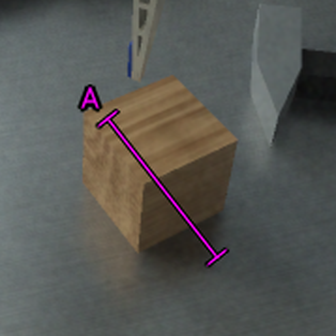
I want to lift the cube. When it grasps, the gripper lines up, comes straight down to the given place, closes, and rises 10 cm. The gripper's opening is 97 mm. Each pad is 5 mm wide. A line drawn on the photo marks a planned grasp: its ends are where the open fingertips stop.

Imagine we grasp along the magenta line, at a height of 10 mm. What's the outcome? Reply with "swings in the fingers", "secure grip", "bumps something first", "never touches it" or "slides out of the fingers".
secure grip
